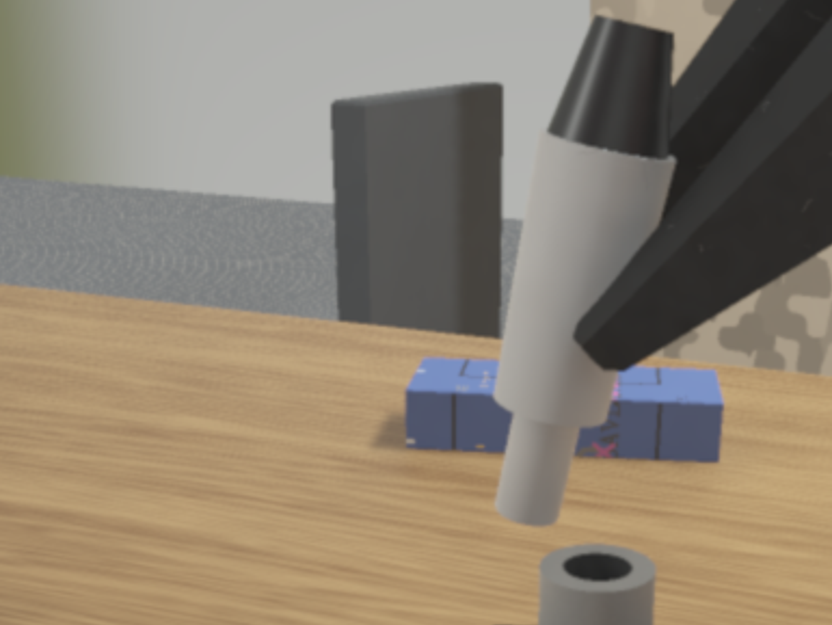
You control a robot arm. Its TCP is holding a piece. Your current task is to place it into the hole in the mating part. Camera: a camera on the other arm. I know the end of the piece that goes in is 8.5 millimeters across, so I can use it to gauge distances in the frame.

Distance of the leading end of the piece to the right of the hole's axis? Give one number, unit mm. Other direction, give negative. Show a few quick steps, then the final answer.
Tip at (526, 513), hole at (597, 566)
Gap along the axis ≈ 3.8 mm
Pushed straight in, it lands at (526, 539)
Its miss has a component of 71.8 px to the left
Scale that way ≈ 7.82 px/mm
Offset = 71.8 / 7.82 = 9.2 mm
=> -9.2
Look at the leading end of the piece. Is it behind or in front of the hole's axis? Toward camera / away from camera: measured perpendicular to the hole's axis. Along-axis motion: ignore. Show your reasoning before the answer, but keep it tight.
Tip at (526, 513), hole at (597, 566)
Gap along the axis ≈ 3.8 mm
Pushed straight in, it lands at (526, 539)
Its miss has a component of 25.7 px away from the viewer
Scale that way ≈ 3.12 px/mm
Offset = 25.7 / 3.12 = 8.2 mm
=> Behind
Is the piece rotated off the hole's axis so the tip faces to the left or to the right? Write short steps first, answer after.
Tip at (526, 513)
50 mm back along its center line: (613, 117)
If it were straight, that would be at (529, 106)
The difference has a component of 84.0 px to the right
At about 8.74 px/mm, that's 84.0 / 8.74 = 9.6 mm
Its rear end leans asin(9.6 / 50) = 11° that way, so its tip points to the left
=> Left
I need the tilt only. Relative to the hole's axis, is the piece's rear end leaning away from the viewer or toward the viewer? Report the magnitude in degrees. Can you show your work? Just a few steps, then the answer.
If it were straight, the piece would be seen about 68° from end-on
It's seen about 68° from end-on
Its rear end leans 68 - 68 = 0°
=> 0°
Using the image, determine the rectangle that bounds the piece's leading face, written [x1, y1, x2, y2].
[496, 500, 556, 526]
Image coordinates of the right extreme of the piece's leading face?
(556, 519)
